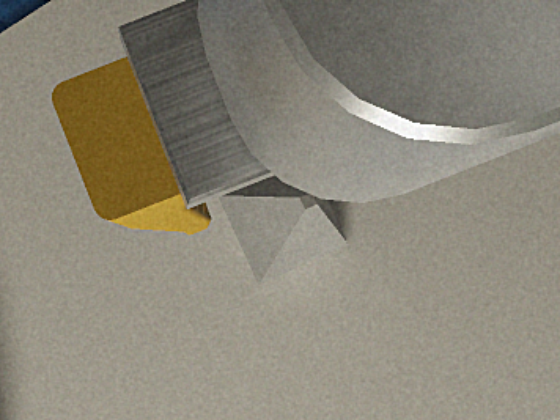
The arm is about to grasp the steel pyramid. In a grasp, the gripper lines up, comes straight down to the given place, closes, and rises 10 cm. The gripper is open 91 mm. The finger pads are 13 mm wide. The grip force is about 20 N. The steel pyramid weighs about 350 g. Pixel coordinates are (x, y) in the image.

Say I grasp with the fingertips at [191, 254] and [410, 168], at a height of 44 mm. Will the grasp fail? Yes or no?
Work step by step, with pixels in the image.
Way in: clear.
The fingers overlap it by 21 mm from their tips.
Width at the pads: 17 mm
Once gripped, the pads press on it about 15° from head-on.
Weight: about 350 g
Center of mass: [289, 215], 2 mm horizontally from the middle of where it's gripped
The pads can hold that.
Answer: No
